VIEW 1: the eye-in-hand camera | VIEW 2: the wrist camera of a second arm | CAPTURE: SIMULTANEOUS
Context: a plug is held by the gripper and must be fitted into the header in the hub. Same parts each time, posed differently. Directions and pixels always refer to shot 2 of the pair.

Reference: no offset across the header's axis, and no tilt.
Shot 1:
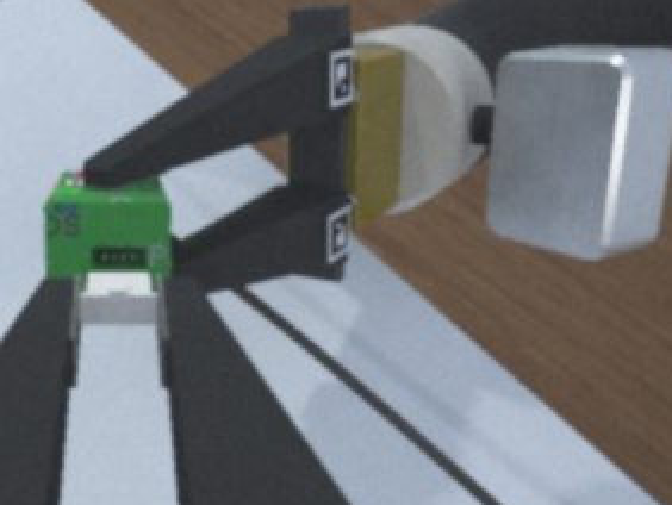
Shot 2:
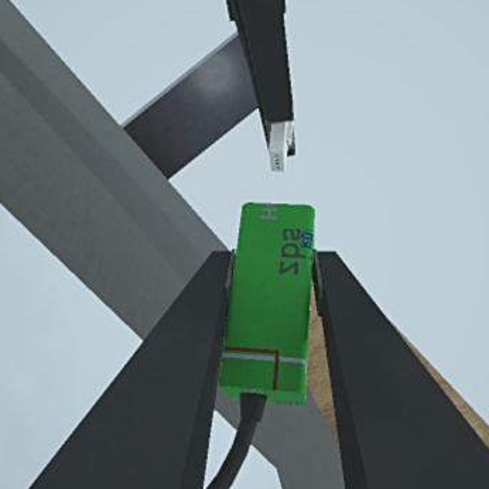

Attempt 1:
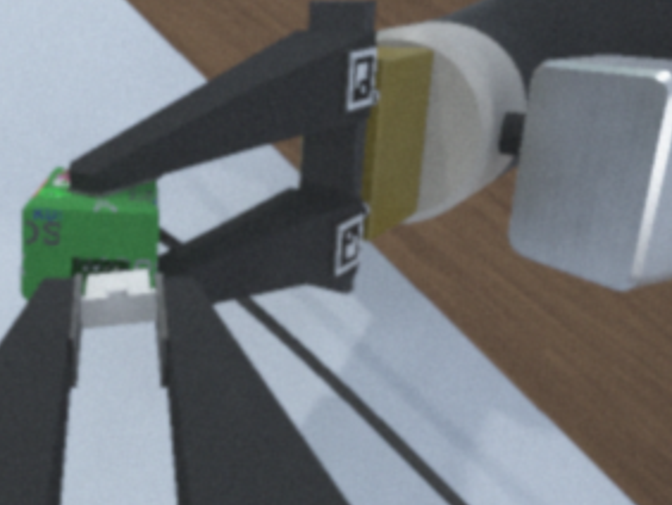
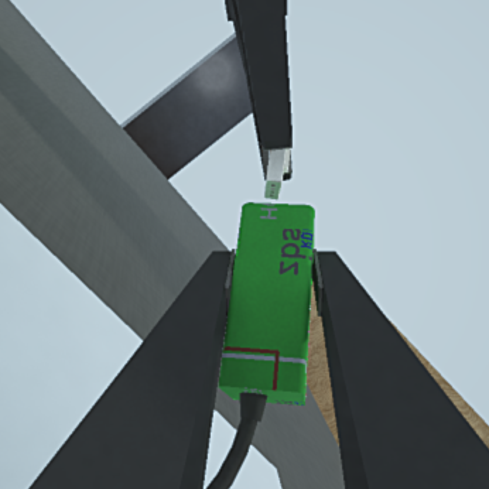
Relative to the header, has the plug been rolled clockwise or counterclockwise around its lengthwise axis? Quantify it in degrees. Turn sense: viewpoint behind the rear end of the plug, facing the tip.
counterclockwise, 9 degrees
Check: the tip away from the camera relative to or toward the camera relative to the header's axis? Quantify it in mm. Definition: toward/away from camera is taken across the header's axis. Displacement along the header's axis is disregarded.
toward, 3.8 mm
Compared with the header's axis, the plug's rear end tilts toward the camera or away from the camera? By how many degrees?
toward, 2 degrees
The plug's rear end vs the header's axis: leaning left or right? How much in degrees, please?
right, 2 degrees
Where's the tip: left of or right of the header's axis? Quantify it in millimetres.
left, 0.5 mm
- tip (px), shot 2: (272, 190)
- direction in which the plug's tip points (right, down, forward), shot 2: [-0.12, 0.92, -0.38]

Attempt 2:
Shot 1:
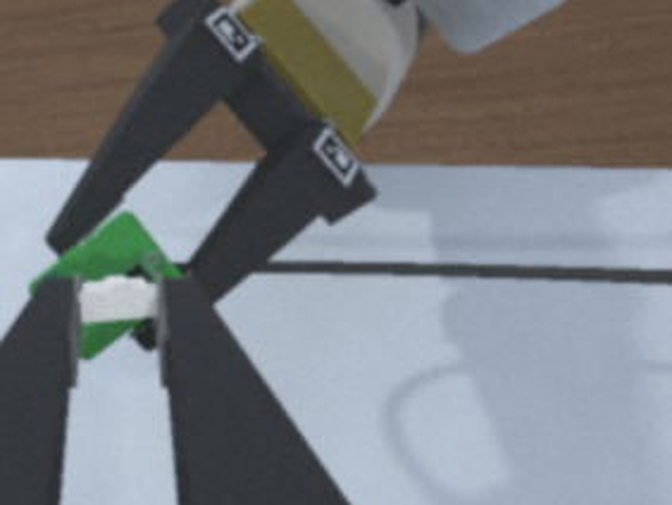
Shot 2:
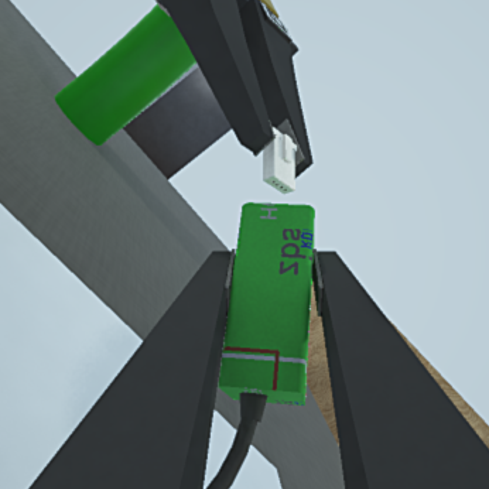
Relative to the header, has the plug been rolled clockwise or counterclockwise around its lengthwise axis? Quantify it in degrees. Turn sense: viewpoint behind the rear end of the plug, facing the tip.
clockwise, 33 degrees
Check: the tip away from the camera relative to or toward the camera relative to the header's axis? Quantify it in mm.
away, 0.7 mm
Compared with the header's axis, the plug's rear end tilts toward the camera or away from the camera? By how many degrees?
toward, 3 degrees
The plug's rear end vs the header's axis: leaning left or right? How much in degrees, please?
left, 5 degrees
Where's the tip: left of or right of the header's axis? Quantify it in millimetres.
right, 1.3 mm
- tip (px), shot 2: (279, 186)
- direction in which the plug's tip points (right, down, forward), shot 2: [0.00, 0.93, -0.37]
